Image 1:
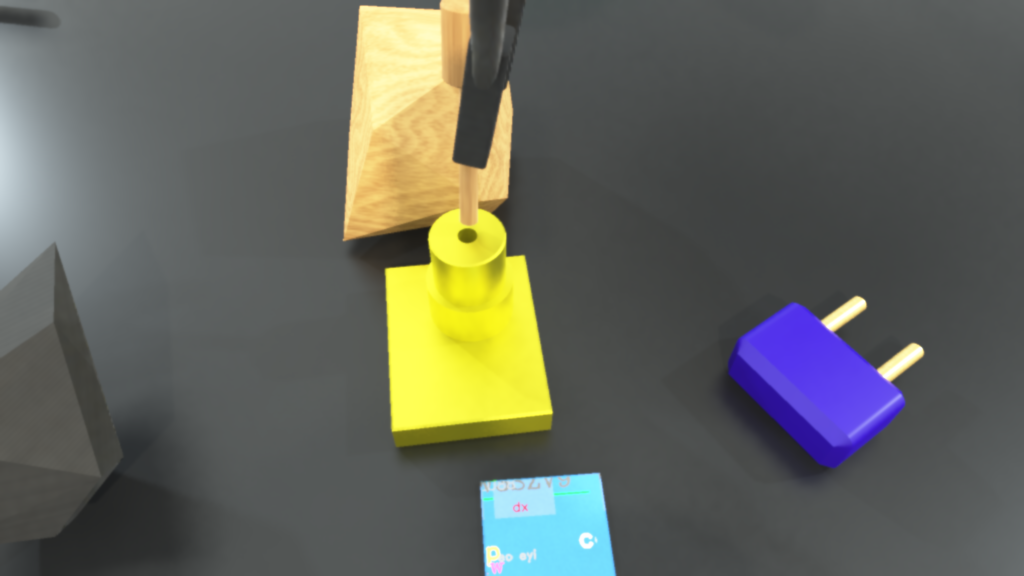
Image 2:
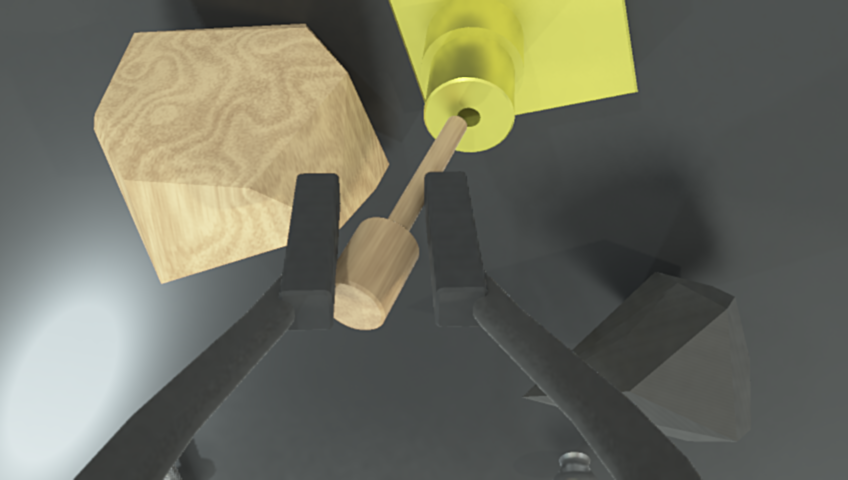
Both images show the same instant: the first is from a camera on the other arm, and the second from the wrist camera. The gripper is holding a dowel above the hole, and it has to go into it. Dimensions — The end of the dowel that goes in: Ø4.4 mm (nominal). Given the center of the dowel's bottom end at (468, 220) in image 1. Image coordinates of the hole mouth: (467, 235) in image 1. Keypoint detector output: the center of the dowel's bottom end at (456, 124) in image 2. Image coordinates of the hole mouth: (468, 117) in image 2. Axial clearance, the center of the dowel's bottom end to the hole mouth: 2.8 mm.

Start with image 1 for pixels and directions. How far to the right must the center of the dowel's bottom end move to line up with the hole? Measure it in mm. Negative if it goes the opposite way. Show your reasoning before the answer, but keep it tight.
Tip at (468, 220), hole at (467, 235)
Gap along the axis ≈ 2.8 mm
Pushed straight in, it lands at (469, 228)
Its miss has a component of 2.4 px to the right
Scale that way ≈ 4.1 px/mm
Offset = 2.4 / 4.1 = 0.6 mm
Final answer: -0.6

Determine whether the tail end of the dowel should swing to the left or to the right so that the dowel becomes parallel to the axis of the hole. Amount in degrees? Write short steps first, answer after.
Tip at (468, 220)
30 mm back along its center line: (469, 104)
If it were straight, that would be at (463, 126)
The difference has a component of 7.3 px to the right
At about 4.65 px/mm, that's 7.3 / 4.65 = 1.6 mm
Its tail end leans asin(1.6 / 30) = 3° that way, so its tip points to the left
Final answer: 3 degrees left

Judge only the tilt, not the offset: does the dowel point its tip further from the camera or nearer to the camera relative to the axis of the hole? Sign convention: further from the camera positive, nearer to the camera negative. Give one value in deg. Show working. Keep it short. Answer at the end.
Tip at (468, 220)
30 mm back along its center line: (469, 104)
If it were straight, that would be at (463, 126)
The difference has a component of 25.9 px further from the camera
At about 3.12 px/mm, that's 25.9 / 3.12 = 8.3 mm
Its tail end leans asin(8.3 / 30) = 16° that way, so its tip points nearer to the camera
Final answer: -16

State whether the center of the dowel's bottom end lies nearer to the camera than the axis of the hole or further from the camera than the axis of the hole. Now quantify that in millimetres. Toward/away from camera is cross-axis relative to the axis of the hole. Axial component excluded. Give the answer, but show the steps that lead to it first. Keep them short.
Image 1: tip at (468, 220), hole at (467, 235)
Image 2: tip at (456, 124), hole at (468, 117)
Let g be the gap along the axis, d the offset away from image 1's camera, and s the offset to the right in image 1
s ≈ 0.6 mm
In image 1 it looks 3.5 mm out along the axis: 0.65 g + 0.76 d = 3.5
In image 2 it looks -2.3 mm across the axis (right is positive): -0.96 d - 0.26 s = -2.3
Solving: g = 2.8 mm, d = 2.2 mm
Final answer: 2.2 mm further
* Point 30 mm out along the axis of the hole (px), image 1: (461, 143)
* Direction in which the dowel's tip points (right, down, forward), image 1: [-0.04, 0.80, 0.60]
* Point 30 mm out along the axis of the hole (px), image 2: (461, 215)
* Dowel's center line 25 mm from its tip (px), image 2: (411, 202)
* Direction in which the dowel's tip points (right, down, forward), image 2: [0.36, -0.67, 0.65]
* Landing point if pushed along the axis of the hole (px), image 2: (457, 116)
